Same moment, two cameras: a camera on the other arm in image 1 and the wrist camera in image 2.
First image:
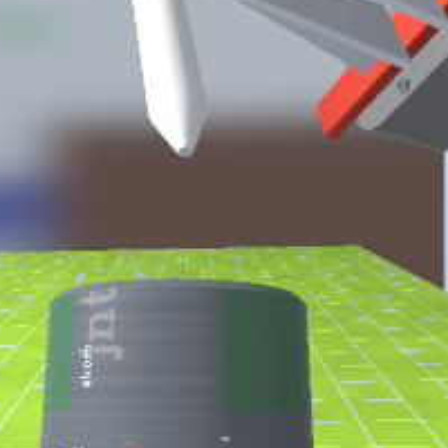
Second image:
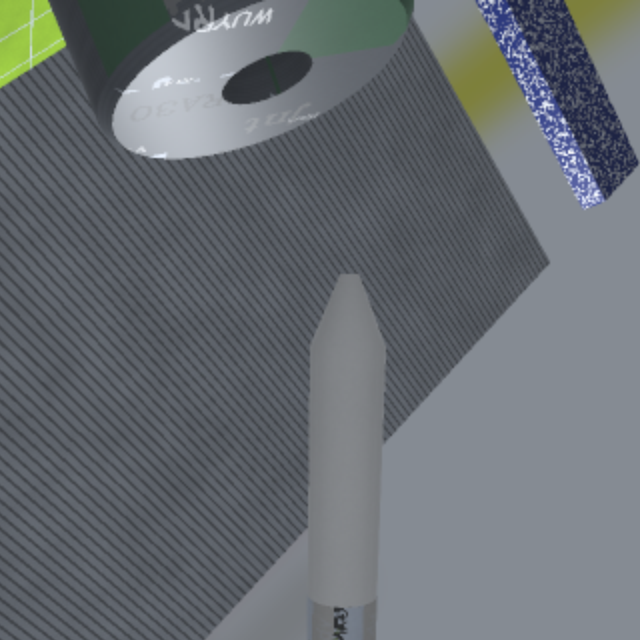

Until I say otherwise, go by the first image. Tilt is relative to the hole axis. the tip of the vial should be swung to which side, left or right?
left
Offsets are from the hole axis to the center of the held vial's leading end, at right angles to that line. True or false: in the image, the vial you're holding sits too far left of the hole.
True
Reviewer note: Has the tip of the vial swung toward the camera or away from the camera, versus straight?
The tip has swung 20° toward the camera.
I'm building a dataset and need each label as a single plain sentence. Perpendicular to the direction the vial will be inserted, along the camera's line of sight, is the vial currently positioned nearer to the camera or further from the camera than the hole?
It is positioned nearer to the camera.
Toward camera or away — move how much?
3.3 mm away from the camera.
